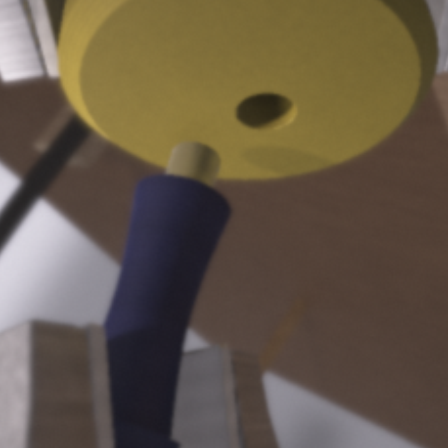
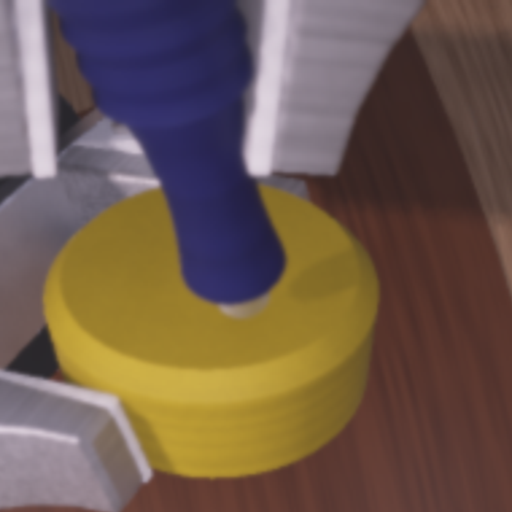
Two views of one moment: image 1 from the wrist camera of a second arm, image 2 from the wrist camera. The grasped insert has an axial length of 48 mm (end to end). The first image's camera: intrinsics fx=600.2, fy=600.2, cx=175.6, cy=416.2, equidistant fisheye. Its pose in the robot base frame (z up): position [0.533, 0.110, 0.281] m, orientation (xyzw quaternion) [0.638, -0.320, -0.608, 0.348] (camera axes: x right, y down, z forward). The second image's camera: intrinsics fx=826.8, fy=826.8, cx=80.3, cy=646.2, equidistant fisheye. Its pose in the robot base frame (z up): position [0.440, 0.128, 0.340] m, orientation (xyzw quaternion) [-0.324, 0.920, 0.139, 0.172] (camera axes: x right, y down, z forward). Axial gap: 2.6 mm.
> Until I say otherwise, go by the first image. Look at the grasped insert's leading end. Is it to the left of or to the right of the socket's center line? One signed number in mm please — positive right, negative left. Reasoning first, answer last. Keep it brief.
Tip at (197, 155), socket at (266, 112)
Gap along the axis ≈ 2.6 mm
Pushed straight in, it lands at (197, 137)
Its miss has a component of 70.2 px left
Scale that way ≈ 9.03 px/mm
Offset = 70.2 / 9.03 = 7.8 mm
Answer: -7.8
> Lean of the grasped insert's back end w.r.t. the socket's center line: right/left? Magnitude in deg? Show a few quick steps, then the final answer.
Tip at (197, 155)
30 mm back along its center line: (122, 410)
If it were straight, that would be at (200, 419)
The difference has a component of 77.0 px left
At about 10.23 px/mm, that's 77.0 / 10.23 = 7.5 mm
Its back end leans asin(7.5 / 30) = 14° that way, so its tip points right
Answer: Left, 14 degrees
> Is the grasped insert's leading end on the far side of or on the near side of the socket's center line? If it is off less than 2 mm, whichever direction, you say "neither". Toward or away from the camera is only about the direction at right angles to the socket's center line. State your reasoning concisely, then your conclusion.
The first image: tip at (197, 155), socket at (266, 112)
The second image: tip at (243, 297), socket at (241, 263)
Let g be the gap along the axis, d the offset away from the first image's camera, and s the offset to the right in the first image
s ≈ -7.8 mm
In the first image it looks 4.4 mm out along the axis: 0.78 g + 0.62 d + 0.05 s = 4.4
In the second image it looks -3.8 mm out along the axis: 0.76 g - 0.31 d + 0.57 s = -3.8
Solving: g = 2.6 mm, d = 4.4 mm
Answer: Far side
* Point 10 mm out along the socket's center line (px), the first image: (272, 188)
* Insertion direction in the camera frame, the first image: [0.00, -0.99, 0.17]
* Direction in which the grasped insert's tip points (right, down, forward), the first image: [0.25, -0.95, 0.16]
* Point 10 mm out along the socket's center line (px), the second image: (237, 194)
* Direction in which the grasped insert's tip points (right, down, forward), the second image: [0.32, 0.19, 0.93]
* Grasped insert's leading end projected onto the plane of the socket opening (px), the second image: (244, 314)
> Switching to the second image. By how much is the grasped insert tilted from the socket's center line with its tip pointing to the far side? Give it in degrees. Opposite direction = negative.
12
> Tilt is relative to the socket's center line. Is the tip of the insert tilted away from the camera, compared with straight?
Yes
